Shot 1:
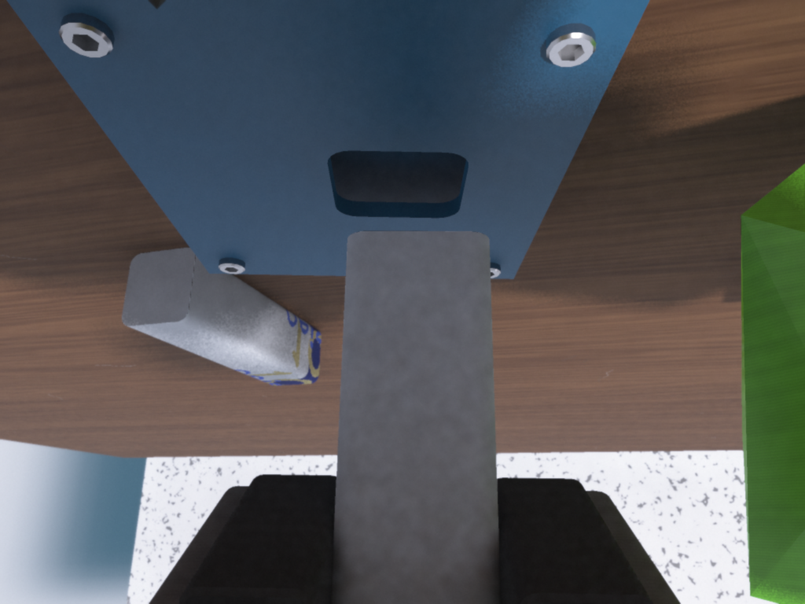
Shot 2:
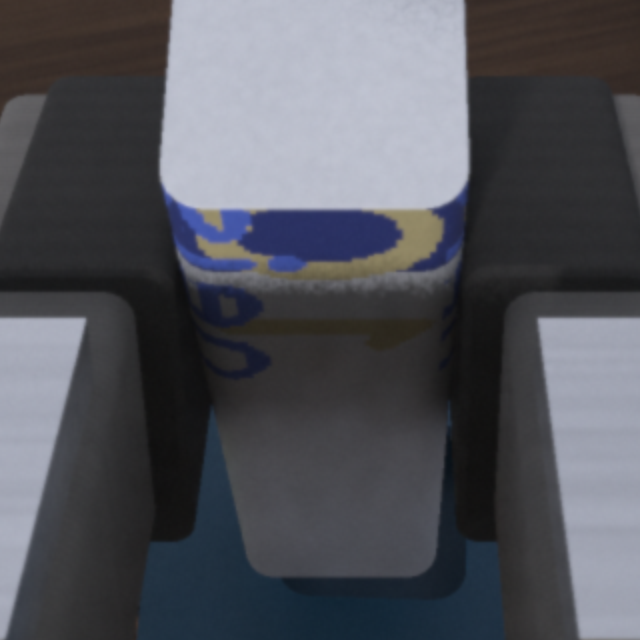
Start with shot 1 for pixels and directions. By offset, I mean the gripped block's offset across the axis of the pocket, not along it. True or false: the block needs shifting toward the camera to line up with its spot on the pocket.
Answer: False
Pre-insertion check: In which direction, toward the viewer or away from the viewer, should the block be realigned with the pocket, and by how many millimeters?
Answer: Away from the viewer, 2.3 mm
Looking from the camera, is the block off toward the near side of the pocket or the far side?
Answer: Near side
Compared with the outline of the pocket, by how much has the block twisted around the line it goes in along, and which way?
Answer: Anticlockwise, 2°.
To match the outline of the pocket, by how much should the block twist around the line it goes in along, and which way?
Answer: Clockwise, 2°.
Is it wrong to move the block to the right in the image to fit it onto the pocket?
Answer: Yes
